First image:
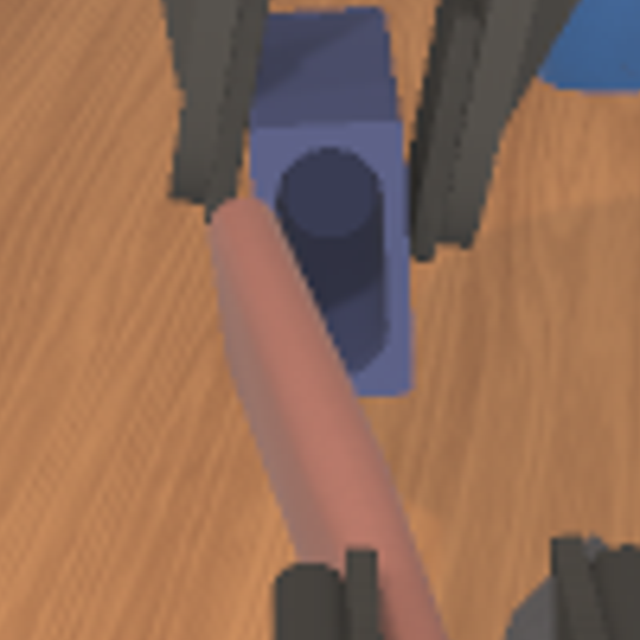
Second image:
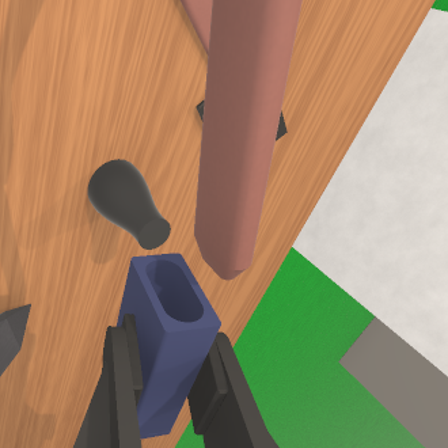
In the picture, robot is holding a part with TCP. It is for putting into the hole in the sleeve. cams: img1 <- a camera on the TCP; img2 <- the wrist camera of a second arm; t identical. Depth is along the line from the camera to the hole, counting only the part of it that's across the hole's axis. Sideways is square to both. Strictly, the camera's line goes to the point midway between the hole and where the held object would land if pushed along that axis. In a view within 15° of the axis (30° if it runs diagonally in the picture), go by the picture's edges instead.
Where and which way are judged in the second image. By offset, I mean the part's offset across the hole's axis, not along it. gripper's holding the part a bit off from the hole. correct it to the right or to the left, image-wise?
to the left
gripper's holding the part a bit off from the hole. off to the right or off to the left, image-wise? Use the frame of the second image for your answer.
to the right
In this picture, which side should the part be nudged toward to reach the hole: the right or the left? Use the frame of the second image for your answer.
It should be nudged toward the left.
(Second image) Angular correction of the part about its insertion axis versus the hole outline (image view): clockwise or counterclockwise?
clockwise
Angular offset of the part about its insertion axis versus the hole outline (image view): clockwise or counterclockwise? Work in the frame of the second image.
counterclockwise
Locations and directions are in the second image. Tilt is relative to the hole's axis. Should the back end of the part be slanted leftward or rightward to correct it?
It should be slanted rightward.
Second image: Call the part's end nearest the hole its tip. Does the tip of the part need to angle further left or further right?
Further left
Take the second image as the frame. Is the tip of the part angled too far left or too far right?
Too far right
